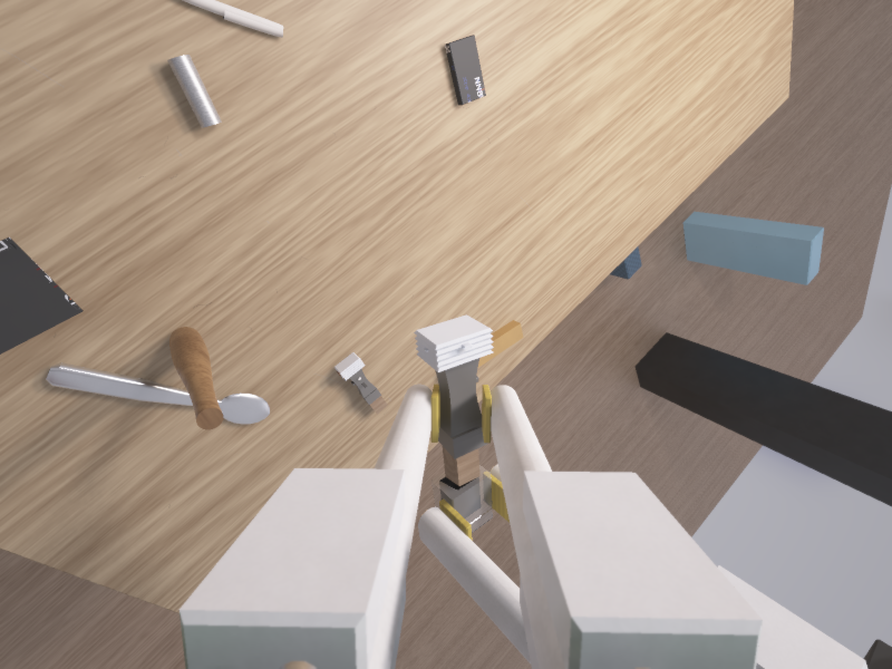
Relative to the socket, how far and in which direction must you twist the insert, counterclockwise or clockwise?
Twist it 8° counterclockwise.
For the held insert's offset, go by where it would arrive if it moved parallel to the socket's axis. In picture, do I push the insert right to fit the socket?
No
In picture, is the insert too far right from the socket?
Yes
